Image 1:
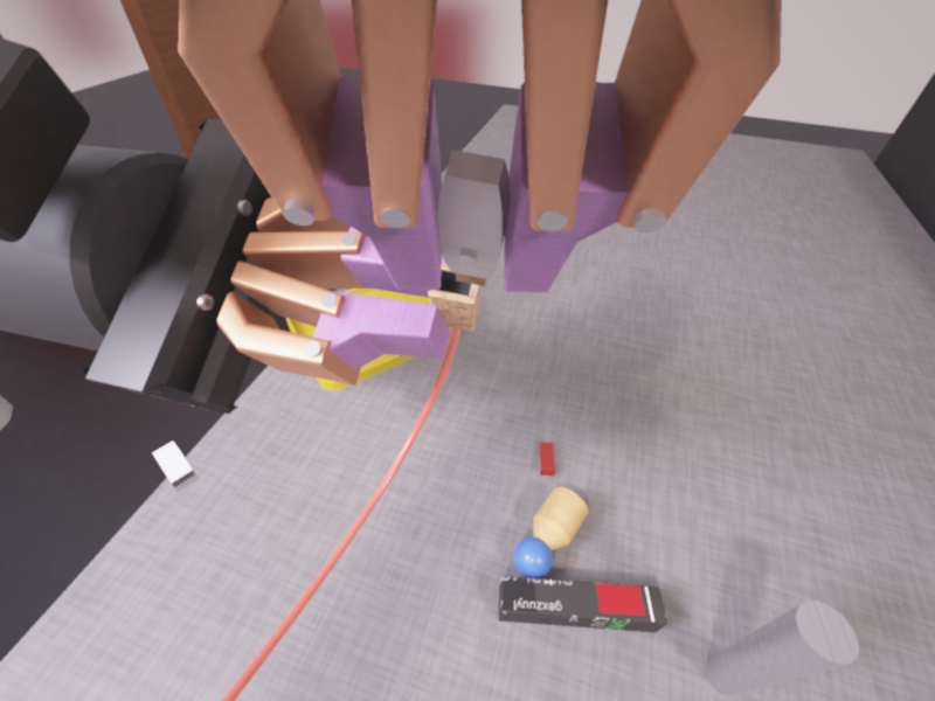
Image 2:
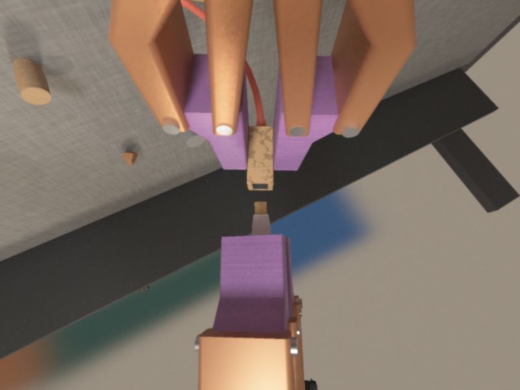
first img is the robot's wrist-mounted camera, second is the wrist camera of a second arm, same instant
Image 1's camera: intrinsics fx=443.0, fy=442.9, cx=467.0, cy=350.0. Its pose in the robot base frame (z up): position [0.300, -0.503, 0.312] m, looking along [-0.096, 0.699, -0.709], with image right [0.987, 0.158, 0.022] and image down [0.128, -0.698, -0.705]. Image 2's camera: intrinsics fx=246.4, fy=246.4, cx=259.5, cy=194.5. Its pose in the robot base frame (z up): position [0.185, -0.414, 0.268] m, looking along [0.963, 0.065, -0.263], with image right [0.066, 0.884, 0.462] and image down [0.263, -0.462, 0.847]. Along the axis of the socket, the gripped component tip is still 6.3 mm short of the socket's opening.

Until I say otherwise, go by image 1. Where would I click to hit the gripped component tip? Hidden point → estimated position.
(472, 275)
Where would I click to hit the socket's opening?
(454, 282)
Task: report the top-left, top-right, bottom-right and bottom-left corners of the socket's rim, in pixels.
(441, 270), (472, 275), (468, 295), (437, 289)
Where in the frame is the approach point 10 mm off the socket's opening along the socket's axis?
(453, 266)
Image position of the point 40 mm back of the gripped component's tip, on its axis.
(474, 167)
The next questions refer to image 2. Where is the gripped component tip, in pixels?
(260, 203)
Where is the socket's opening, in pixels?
(260, 186)
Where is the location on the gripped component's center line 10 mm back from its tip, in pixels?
(261, 226)
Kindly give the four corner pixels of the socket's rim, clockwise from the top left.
(252, 183), (267, 183), (267, 188), (253, 188)
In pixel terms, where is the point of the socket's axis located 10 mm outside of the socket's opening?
(260, 210)
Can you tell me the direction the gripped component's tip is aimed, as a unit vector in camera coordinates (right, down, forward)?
[-0.03, -0.98, 0.22]
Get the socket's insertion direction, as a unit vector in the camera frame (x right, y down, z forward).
[0.01, -0.98, 0.20]
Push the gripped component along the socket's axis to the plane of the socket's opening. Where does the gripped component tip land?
(260, 189)
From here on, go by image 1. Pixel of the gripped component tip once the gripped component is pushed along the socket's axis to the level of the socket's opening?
(472, 285)
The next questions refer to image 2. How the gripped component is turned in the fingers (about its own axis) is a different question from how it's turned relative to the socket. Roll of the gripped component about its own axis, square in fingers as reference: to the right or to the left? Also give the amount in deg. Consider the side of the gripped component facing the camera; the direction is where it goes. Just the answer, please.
Right, 11.2 degrees
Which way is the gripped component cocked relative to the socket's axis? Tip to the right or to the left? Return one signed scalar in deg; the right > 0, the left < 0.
-2.7
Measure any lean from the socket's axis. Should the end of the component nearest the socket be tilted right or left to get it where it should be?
right
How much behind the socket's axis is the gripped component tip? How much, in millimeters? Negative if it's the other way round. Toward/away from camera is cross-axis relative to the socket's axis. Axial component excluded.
+4.9
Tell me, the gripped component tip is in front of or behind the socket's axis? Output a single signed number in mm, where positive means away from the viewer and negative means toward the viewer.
+4.9
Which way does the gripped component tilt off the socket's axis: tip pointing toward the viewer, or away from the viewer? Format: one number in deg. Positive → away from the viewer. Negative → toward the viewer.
+0.7
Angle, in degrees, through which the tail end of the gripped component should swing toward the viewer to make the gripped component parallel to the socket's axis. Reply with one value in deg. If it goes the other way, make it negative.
-0.7
